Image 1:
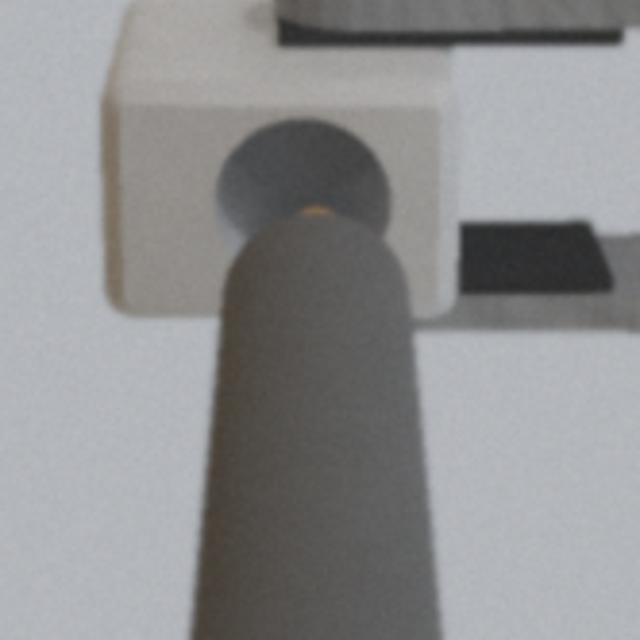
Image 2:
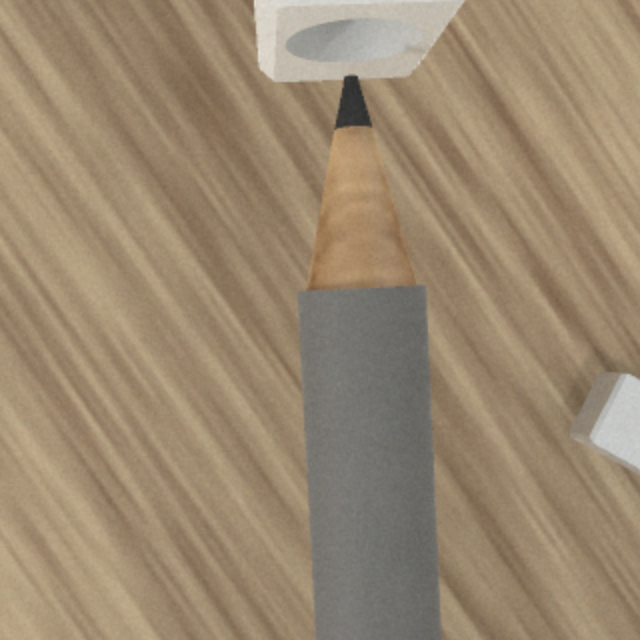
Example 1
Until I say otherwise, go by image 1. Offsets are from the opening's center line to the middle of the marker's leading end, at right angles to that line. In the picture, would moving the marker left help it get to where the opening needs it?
Yes
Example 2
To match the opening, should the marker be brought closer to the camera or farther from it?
Farther
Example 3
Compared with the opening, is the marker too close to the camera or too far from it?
Too close
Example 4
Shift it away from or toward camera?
Away
